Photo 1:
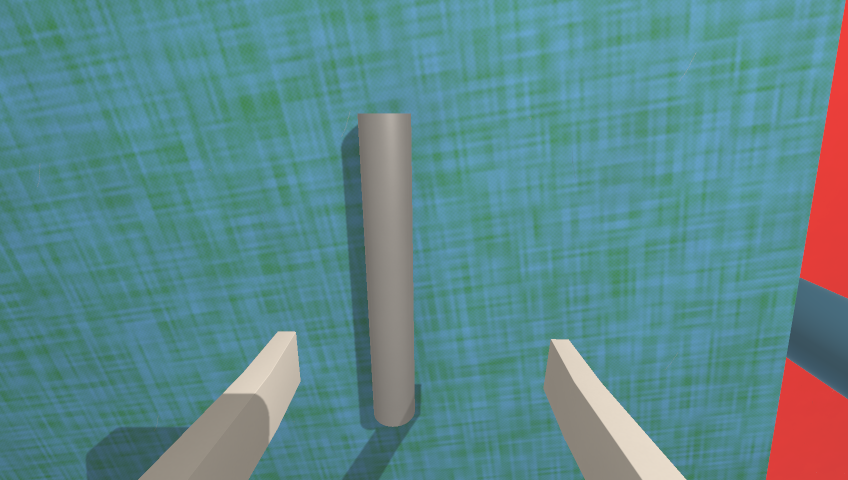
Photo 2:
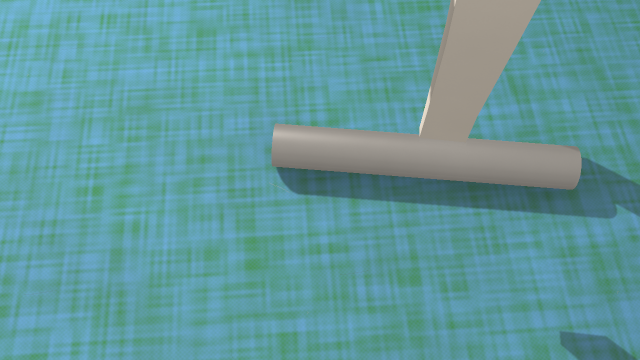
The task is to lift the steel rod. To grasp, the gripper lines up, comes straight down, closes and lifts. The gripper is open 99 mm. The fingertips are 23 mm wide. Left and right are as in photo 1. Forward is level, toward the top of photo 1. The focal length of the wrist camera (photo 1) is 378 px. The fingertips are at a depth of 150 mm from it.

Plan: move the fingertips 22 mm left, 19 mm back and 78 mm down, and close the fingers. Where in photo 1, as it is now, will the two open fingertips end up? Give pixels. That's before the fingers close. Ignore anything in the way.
(308, 305) and (469, 310)

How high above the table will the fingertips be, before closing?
10 mm

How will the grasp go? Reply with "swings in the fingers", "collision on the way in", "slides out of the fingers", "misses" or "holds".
holds

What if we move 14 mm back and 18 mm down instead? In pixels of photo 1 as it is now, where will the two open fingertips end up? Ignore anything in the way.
(315, 360) and (533, 367)

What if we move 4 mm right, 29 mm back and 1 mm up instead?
(313, 419) and (549, 426)

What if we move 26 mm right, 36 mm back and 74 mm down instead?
(385, 334) and (547, 338)

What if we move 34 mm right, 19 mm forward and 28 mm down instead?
(389, 283) and (608, 289)

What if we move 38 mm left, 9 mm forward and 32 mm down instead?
(237, 299) and (447, 305)

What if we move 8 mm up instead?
(291, 370) and (553, 377)
